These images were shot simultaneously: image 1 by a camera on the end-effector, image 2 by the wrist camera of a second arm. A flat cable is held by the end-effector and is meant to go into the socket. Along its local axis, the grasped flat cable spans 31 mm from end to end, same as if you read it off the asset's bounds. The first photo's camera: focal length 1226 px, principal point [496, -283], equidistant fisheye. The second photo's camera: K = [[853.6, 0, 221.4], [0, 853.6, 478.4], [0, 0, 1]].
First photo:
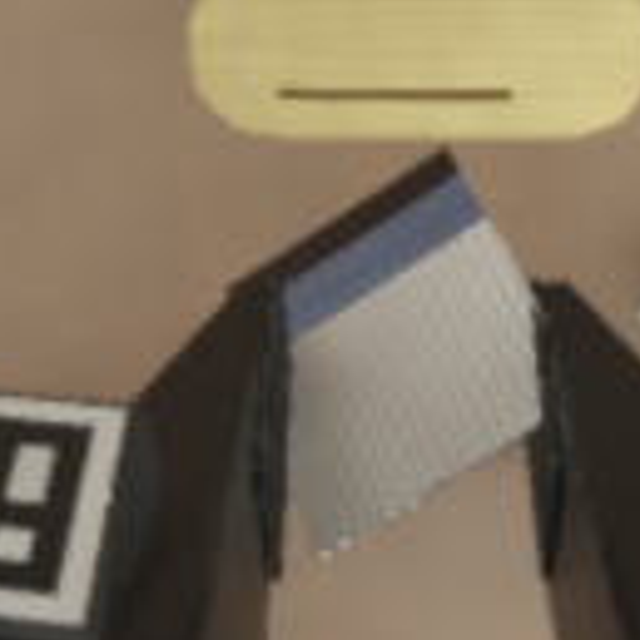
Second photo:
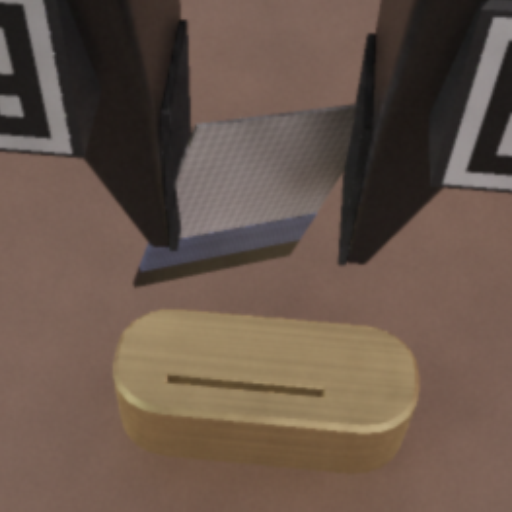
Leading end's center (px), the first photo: [335, 221]
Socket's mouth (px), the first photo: [394, 97]
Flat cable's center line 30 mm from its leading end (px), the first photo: [447, 474]
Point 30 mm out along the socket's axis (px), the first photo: [393, 282]
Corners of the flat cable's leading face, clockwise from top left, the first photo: [227, 286], [443, 146], [447, 151], [232, 290]
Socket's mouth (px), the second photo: [244, 385]
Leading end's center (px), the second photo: [214, 268]
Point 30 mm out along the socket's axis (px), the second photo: [251, 261]
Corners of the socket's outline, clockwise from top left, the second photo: [167, 374], [323, 388], [323, 396], [166, 381]
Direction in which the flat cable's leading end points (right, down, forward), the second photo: [-0.31, 0.35, 0.89]
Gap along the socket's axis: 25 mm
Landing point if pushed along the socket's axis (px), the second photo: [214, 368]
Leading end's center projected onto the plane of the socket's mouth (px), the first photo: [345, 75]
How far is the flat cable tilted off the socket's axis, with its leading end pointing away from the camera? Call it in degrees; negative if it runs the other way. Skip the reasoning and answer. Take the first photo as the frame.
-3
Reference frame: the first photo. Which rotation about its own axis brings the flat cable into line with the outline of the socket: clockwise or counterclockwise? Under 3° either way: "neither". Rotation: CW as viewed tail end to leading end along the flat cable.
Clockwise
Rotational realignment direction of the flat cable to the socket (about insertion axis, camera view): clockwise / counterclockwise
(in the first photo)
clockwise
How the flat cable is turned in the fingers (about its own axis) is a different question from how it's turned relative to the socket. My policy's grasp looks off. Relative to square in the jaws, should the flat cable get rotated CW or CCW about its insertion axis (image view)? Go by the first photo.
CW
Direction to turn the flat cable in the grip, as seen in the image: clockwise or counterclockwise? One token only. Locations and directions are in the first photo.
clockwise
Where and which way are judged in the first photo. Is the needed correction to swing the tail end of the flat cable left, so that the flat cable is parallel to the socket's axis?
Yes
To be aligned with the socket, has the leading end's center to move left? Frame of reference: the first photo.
No
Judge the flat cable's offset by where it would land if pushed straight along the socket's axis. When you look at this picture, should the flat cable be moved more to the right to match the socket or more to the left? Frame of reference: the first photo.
right
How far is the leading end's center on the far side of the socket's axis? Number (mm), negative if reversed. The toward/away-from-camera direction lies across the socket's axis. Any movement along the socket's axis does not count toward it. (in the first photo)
-3
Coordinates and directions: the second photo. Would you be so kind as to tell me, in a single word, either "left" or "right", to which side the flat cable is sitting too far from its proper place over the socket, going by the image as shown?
left
